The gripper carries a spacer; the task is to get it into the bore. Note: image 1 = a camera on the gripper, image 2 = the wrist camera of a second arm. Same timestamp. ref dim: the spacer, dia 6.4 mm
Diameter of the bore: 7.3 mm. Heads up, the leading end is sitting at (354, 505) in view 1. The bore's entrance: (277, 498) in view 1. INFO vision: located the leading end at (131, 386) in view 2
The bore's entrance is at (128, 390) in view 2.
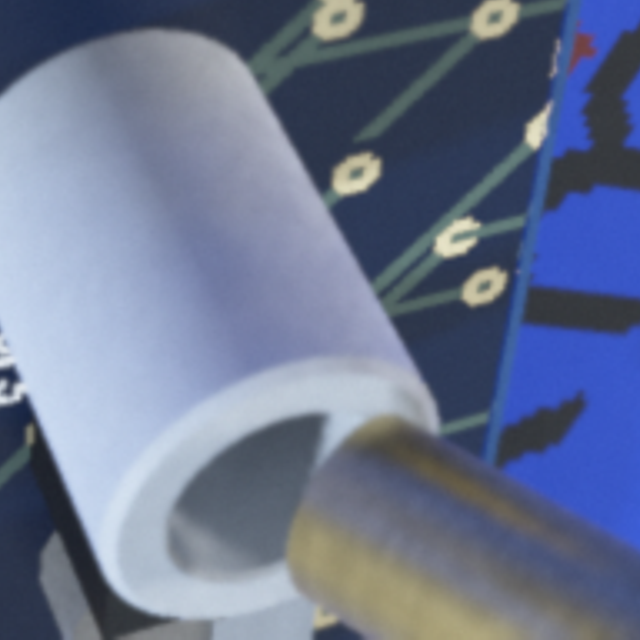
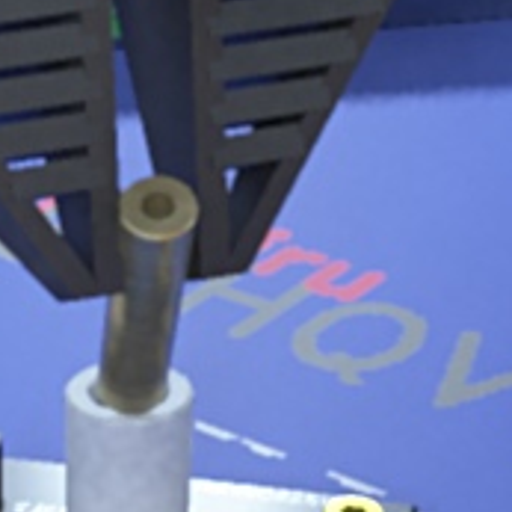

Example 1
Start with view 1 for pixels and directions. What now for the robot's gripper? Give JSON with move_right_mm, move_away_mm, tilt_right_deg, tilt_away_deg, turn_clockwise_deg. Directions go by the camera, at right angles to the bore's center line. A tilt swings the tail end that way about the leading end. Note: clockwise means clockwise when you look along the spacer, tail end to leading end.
{"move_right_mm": -2.0, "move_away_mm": -0.1, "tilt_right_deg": -27, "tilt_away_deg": -1, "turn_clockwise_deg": 0}
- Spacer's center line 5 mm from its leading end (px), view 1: (474, 576)
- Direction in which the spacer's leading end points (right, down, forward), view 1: [-0.80, -0.29, 0.52]
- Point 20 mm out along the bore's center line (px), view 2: (130, 192)
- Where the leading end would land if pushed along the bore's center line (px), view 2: (130, 401)
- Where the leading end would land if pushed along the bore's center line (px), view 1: (335, 468)
